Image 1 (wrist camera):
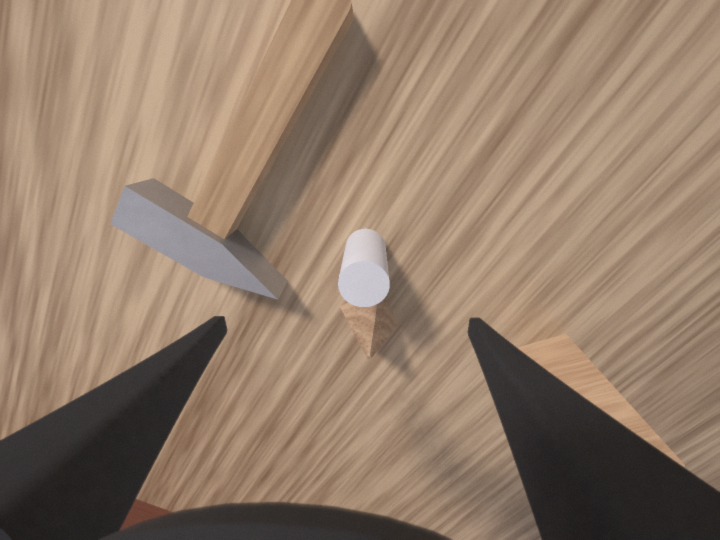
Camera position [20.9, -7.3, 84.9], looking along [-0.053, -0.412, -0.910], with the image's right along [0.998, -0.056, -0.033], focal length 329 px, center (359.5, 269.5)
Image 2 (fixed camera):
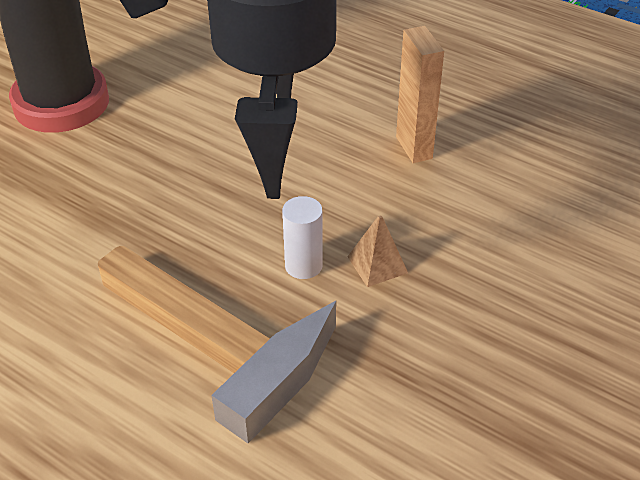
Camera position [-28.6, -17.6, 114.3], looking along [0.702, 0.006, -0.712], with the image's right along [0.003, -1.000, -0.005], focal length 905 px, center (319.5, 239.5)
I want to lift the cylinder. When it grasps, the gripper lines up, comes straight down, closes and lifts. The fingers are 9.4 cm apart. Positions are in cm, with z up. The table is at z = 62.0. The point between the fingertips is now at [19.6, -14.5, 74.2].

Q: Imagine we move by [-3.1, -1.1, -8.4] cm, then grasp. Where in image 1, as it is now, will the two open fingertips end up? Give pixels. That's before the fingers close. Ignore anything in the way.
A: [235, 266] and [381, 266]

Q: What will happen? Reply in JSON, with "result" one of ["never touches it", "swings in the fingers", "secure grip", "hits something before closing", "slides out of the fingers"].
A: {"result": "hits something before closing"}

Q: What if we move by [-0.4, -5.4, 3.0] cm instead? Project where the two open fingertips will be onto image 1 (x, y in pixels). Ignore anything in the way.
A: [215, 487] and [466, 494]

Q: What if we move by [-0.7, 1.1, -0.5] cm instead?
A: [207, 293] and [448, 294]

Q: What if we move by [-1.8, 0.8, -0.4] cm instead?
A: [181, 302] and [419, 303]

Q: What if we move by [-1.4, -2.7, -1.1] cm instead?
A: [219, 361] and [426, 363]
